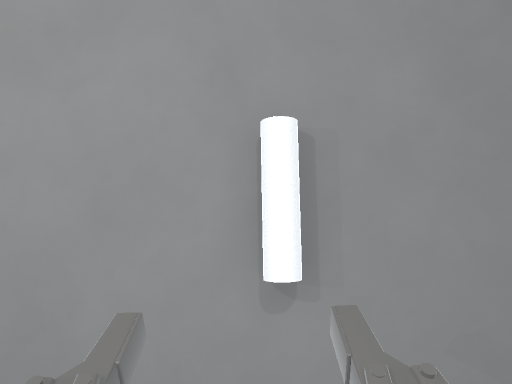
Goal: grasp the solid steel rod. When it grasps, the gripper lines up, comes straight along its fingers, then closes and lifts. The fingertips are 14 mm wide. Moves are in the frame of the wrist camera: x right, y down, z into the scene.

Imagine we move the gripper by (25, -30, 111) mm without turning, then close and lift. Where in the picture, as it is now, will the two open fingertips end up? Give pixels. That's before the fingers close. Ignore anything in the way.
(228, 225) and (332, 221)

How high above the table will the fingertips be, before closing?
7 mm

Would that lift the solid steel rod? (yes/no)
yes

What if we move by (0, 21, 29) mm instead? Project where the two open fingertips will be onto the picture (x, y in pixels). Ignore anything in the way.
(164, 345) and (317, 340)

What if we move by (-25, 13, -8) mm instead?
(72, 367) and (268, 361)
